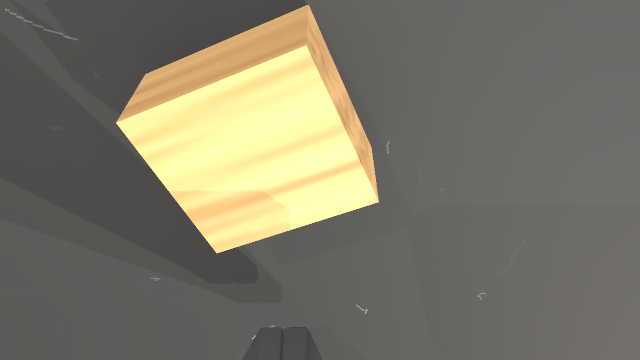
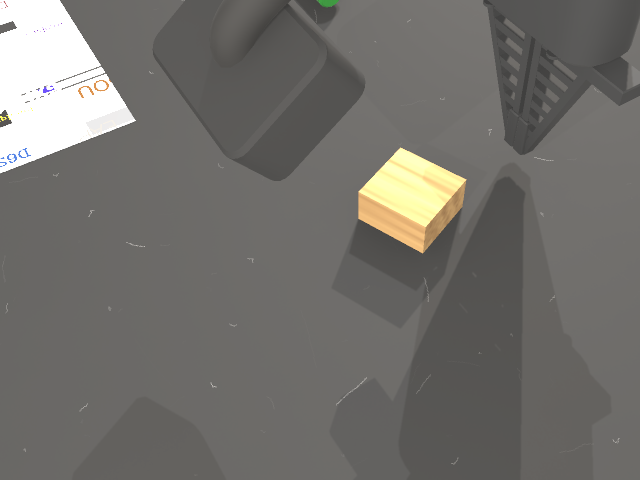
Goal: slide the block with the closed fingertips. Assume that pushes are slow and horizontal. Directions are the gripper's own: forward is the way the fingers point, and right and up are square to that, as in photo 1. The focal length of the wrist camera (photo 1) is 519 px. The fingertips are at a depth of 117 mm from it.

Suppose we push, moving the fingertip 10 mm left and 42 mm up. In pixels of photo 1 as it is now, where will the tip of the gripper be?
[213, 192]

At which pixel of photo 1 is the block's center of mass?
[259, 136]

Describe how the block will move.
It slides, and turns clockwise by about 20° (seen from above).

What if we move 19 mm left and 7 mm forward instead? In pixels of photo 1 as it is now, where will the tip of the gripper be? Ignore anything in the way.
[207, 311]

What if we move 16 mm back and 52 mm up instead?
[256, 208]
